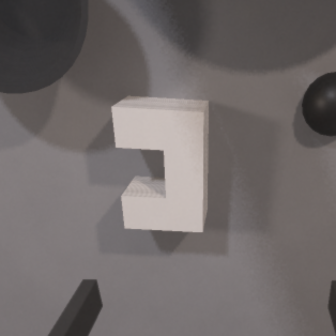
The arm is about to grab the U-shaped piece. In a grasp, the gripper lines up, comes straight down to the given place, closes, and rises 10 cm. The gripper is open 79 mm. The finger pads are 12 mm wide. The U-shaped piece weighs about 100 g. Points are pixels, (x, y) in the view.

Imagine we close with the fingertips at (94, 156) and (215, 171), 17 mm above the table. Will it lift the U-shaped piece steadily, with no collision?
Yes.
